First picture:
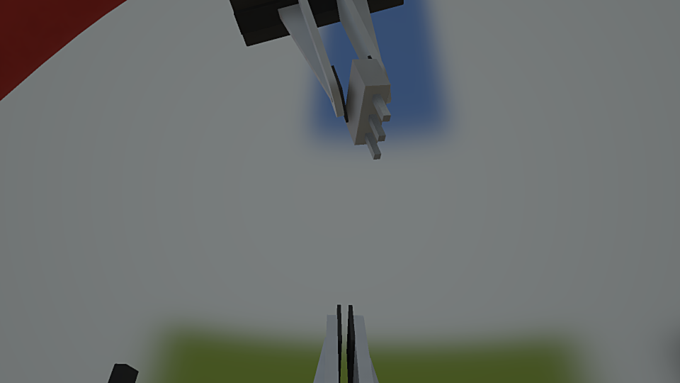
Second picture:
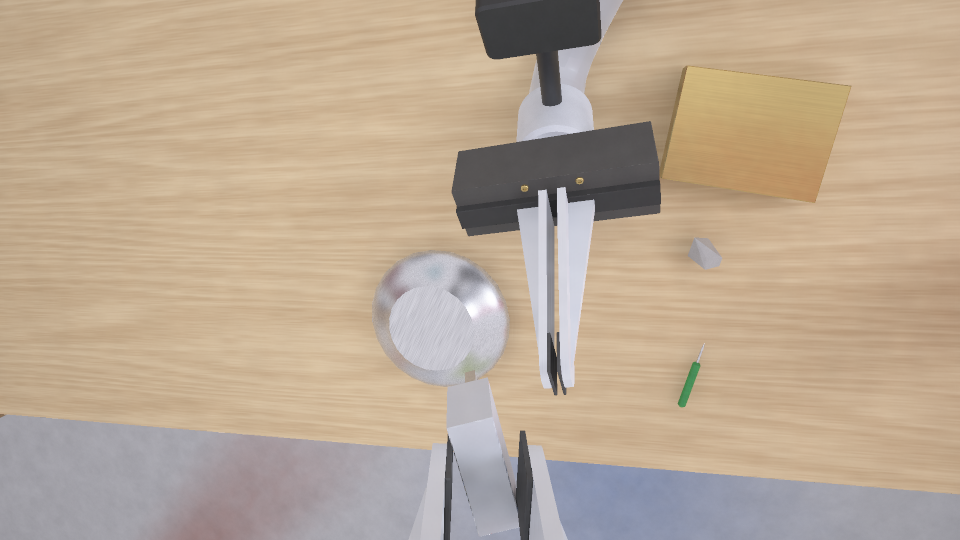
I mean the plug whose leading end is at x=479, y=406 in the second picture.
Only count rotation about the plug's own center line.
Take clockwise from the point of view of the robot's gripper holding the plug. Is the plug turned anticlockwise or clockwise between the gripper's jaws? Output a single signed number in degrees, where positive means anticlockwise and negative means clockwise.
16
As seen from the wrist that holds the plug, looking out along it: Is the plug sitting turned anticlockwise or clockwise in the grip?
anticlockwise
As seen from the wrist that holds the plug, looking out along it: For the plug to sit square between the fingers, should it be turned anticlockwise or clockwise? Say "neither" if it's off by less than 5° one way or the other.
clockwise
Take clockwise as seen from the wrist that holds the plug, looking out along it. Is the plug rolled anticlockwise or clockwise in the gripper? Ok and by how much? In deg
16° anticlockwise
